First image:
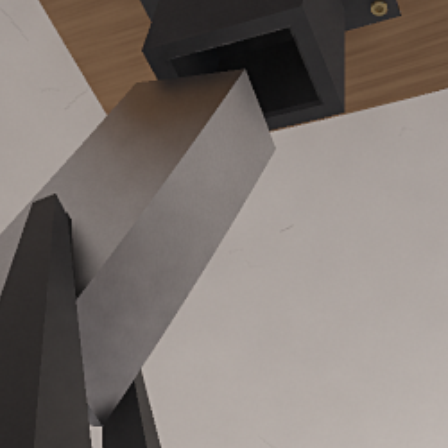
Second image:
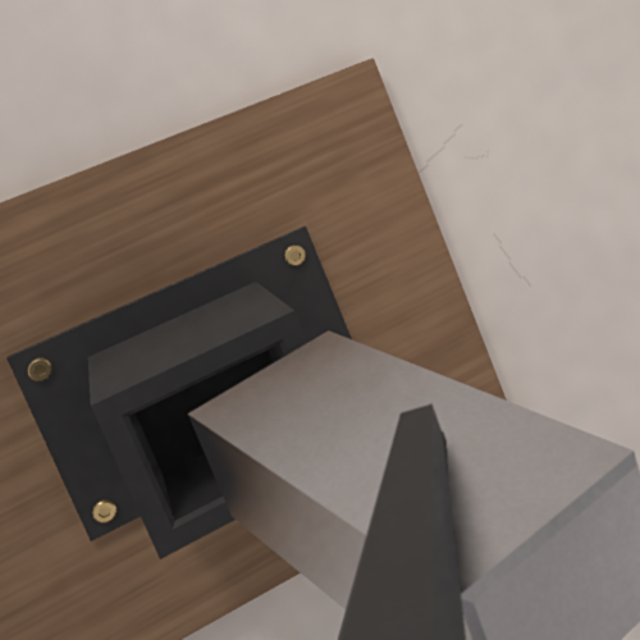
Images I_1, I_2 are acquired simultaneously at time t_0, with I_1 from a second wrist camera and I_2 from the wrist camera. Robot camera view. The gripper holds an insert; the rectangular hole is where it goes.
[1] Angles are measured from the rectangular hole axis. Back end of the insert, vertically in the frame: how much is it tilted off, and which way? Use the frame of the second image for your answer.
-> 3°, down
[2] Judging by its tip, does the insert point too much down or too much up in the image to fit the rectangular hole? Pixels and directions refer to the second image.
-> up
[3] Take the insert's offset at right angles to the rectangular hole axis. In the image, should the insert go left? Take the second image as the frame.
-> Yes
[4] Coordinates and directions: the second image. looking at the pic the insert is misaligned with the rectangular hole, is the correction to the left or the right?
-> to the left
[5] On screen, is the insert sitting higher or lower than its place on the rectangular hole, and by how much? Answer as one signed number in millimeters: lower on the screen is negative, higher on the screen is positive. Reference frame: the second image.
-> +3.8 mm
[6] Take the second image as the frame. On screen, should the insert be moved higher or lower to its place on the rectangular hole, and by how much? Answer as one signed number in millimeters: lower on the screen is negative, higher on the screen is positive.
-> -3.8 mm
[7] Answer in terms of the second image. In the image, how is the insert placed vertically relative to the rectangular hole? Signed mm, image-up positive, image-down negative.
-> +3.8 mm
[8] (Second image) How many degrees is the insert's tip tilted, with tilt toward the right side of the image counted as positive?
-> -16°
